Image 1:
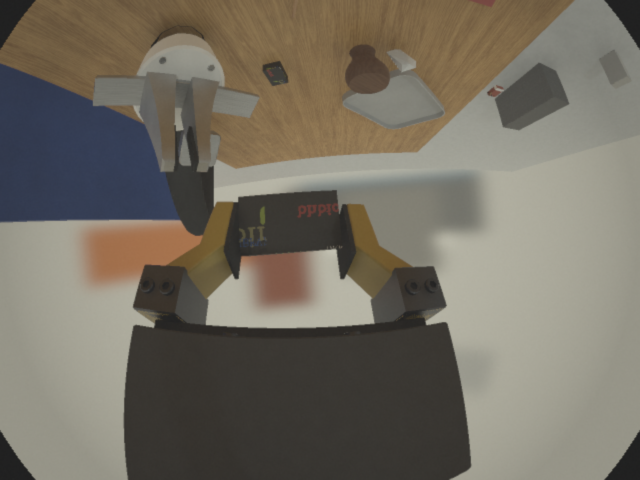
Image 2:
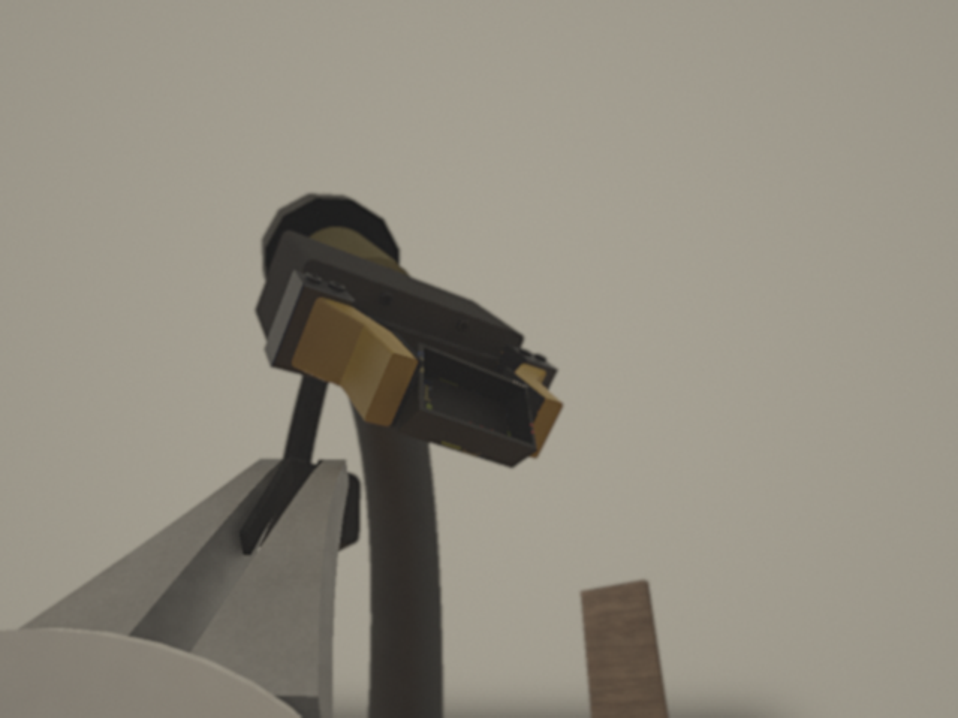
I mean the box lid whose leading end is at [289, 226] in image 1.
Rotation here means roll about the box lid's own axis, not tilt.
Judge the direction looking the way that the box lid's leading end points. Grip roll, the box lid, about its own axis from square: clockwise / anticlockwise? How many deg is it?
Anticlockwise, 5.1°
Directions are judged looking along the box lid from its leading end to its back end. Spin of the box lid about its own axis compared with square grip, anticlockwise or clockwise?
Clockwise
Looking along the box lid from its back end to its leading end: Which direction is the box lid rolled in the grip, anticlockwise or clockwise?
Anticlockwise
